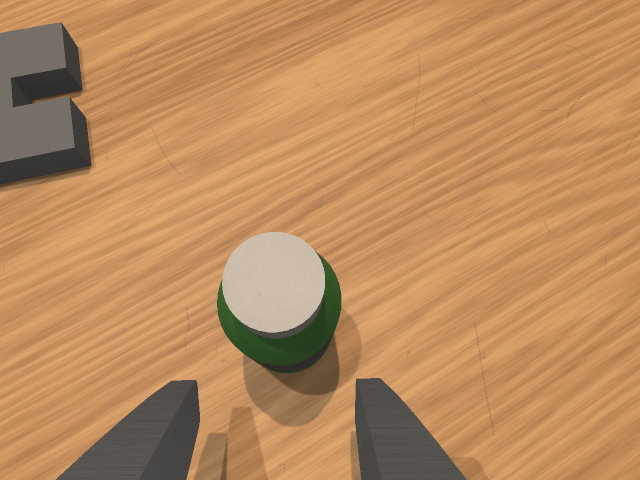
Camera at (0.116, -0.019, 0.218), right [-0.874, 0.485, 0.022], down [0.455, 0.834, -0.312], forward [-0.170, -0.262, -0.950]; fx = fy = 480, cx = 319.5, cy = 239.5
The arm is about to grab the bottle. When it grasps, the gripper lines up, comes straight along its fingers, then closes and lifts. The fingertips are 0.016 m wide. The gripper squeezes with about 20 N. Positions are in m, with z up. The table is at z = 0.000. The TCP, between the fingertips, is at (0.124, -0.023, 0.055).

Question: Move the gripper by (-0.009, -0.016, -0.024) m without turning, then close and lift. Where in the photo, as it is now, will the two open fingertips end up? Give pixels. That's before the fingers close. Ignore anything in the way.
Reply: (216, 349) and (349, 348)

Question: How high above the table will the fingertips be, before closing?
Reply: 0.032 m

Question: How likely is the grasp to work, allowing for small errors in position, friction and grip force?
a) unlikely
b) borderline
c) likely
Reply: b
